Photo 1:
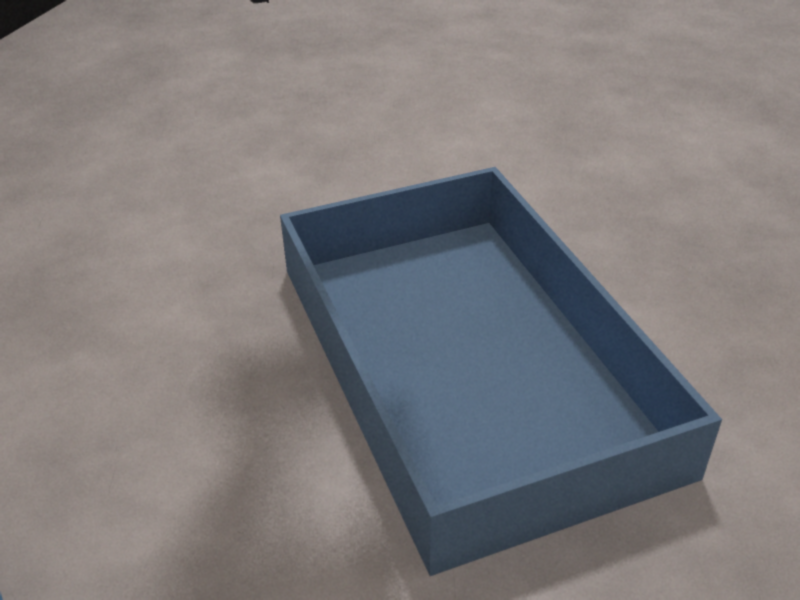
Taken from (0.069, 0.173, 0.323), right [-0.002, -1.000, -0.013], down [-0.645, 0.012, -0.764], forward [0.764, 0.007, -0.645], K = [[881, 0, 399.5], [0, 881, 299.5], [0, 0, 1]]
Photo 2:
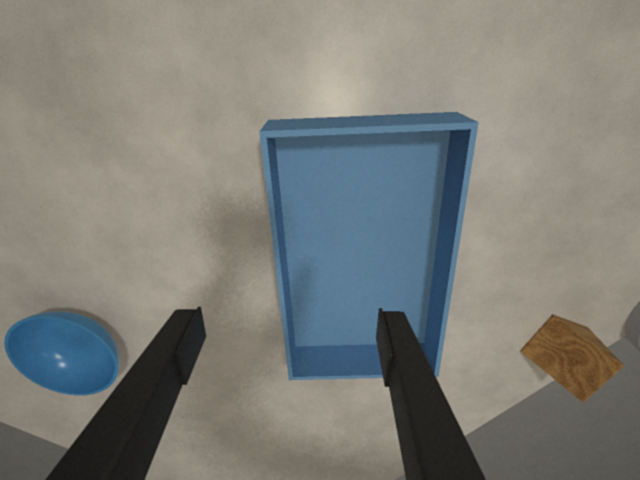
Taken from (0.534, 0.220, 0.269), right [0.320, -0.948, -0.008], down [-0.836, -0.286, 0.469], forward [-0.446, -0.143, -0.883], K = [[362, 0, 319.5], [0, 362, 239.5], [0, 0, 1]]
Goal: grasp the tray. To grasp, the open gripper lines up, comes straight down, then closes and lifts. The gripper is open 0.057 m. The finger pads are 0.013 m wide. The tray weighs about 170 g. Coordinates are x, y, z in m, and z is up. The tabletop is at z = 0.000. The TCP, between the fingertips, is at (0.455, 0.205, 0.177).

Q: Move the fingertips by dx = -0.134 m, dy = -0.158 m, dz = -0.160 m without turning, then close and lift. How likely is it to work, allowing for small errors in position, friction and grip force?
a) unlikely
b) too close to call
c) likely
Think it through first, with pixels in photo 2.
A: Open fingertips: (393, 354) and (453, 355)
Their height above the table: 0.017 m
Way in: a finger hits the tray at (397, 377).
Answer: a

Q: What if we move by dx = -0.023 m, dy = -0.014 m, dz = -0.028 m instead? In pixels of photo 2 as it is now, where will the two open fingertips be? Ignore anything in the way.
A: (245, 324) and (377, 326)

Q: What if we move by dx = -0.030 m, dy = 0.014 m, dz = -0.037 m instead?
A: (184, 308) and (311, 309)
